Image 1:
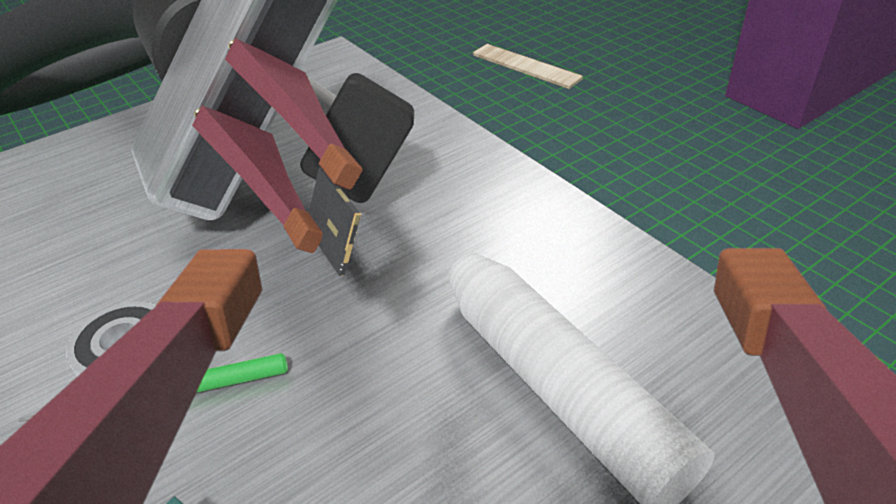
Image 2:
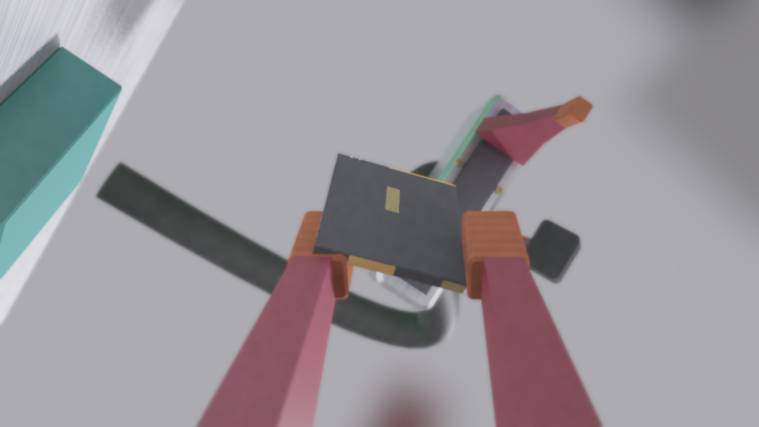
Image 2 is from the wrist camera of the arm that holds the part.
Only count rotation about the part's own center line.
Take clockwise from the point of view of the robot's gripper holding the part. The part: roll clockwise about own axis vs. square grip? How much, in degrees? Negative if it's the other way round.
18

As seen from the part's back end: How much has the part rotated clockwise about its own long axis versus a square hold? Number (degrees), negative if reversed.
18
